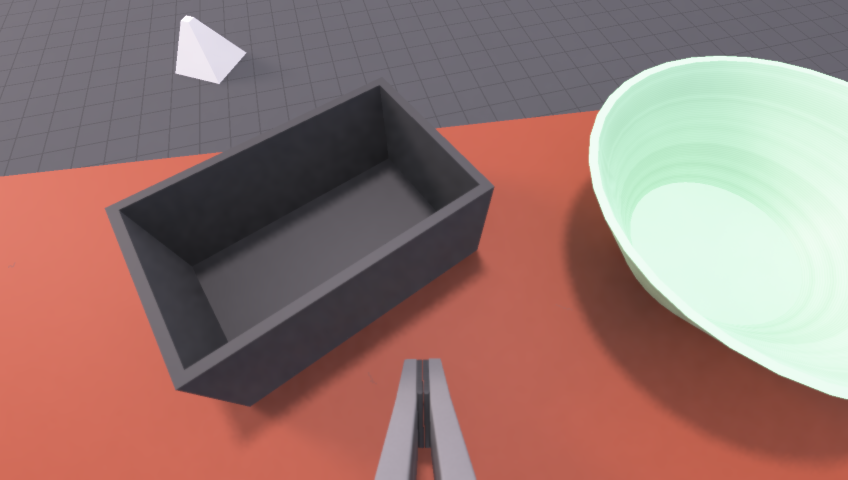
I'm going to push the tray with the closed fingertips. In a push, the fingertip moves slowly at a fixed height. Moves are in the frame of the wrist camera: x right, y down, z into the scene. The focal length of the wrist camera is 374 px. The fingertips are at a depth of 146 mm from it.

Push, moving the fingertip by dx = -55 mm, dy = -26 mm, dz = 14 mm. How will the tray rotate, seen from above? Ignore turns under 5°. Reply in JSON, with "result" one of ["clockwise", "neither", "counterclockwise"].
{"result": "clockwise"}

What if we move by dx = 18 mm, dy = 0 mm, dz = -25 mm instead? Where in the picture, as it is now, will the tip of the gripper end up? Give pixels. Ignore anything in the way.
(478, 414)

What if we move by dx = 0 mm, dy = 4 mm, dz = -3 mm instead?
(421, 398)

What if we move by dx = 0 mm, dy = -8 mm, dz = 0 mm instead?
(423, 362)

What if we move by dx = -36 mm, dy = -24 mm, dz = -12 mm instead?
(322, 331)

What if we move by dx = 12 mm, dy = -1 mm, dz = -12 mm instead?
(457, 395)

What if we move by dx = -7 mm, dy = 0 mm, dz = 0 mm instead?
(404, 384)

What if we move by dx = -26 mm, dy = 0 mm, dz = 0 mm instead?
(356, 384)

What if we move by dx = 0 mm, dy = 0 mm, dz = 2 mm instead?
(423, 382)
